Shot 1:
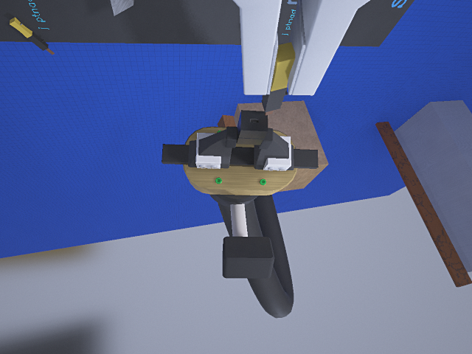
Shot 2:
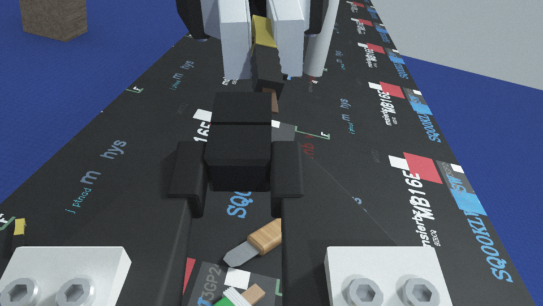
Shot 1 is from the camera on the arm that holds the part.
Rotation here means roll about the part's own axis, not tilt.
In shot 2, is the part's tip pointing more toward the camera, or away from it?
Toward
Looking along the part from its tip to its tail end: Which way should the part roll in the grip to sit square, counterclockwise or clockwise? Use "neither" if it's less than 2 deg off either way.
Counterclockwise
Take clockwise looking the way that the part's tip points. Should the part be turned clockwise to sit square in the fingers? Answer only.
Yes
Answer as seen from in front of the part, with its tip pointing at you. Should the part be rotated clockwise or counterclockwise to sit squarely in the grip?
Counterclockwise
